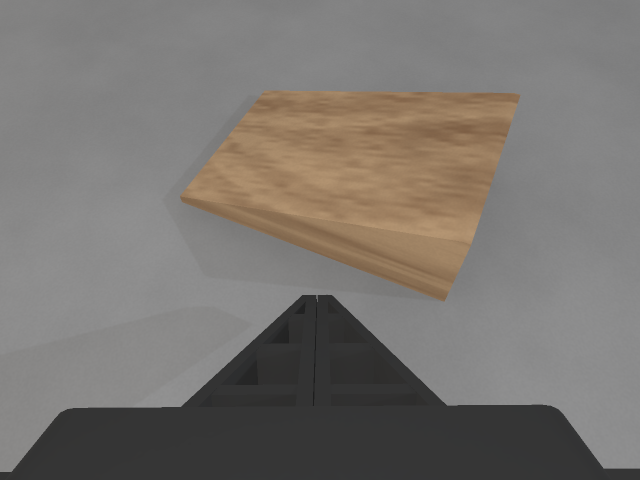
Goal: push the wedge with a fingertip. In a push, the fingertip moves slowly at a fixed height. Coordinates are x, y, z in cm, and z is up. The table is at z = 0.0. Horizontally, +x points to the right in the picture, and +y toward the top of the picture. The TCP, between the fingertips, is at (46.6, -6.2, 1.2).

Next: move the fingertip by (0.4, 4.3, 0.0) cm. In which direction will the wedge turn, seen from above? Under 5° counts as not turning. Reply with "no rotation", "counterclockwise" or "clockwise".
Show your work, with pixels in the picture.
The push goes from (317, 306) to (330, 179).
In the picture, it goes mostly up.
The center of mass is at (376, 173). Projected to the push's height, it's at (377, 169).
The push's line passes left of the center of mass.
Pushing up, left of the center of mass, turns it clockwise.
Answer: clockwise

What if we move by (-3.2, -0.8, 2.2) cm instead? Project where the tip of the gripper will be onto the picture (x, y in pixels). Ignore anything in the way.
(163, 298)

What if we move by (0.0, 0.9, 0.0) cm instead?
(317, 277)

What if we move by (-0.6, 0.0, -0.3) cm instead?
(294, 311)
